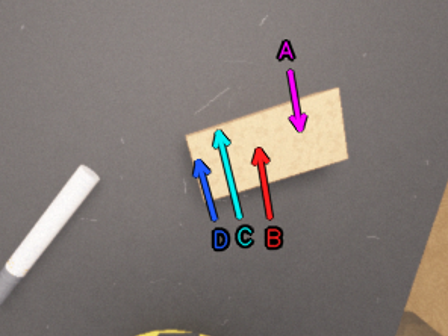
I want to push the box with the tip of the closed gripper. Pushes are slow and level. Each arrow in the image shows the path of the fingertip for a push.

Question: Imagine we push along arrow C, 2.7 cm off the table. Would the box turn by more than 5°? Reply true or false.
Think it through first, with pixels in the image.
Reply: The push goes from [239, 216] to [218, 132].
In the image, it goes mostly up.
The center of mass is at [261, 146].
The push's line passes left of the center of mass.
Pushing up, left of the center of mass, turns it clockwise.
Answer: true
